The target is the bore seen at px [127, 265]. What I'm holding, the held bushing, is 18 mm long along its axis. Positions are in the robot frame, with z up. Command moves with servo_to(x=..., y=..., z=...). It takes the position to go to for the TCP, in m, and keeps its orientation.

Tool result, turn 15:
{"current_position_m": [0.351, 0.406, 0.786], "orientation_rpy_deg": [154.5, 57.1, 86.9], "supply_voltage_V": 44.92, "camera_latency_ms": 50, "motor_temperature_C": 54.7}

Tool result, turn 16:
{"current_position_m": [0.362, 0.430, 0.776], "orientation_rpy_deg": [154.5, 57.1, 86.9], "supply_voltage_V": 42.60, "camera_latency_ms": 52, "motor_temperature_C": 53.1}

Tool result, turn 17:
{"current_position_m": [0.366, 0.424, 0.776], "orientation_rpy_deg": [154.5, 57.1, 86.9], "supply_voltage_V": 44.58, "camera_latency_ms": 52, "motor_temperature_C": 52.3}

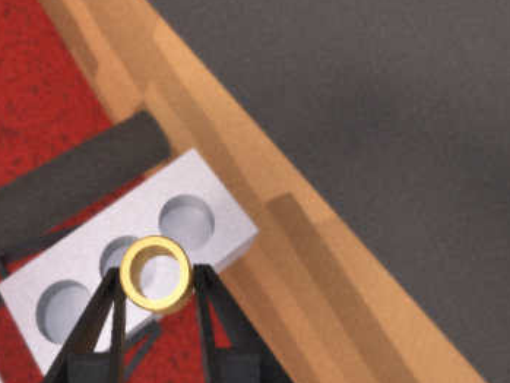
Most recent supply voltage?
44.58 V

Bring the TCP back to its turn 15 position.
servo_to(x=0.351, y=0.406, z=0.786)
